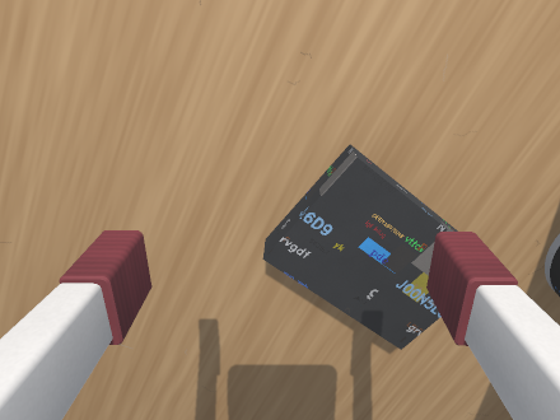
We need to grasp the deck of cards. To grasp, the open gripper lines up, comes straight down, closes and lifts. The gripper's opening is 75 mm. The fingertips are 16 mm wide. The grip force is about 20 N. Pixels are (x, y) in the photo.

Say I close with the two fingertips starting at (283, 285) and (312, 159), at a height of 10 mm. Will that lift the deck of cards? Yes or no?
No
